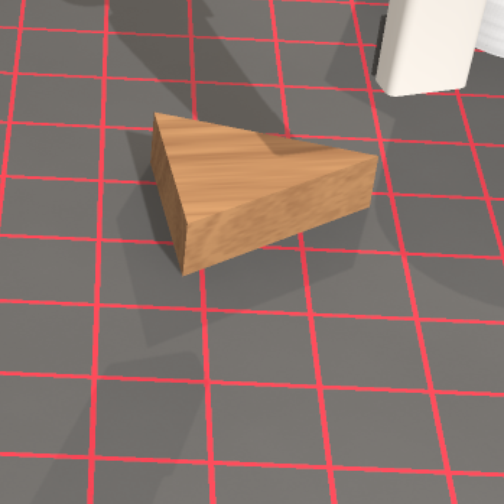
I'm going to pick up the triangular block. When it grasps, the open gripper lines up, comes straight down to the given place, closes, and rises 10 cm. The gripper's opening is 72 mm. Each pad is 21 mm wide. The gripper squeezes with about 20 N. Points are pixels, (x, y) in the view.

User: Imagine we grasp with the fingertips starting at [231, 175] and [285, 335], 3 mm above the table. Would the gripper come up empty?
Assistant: Yes.
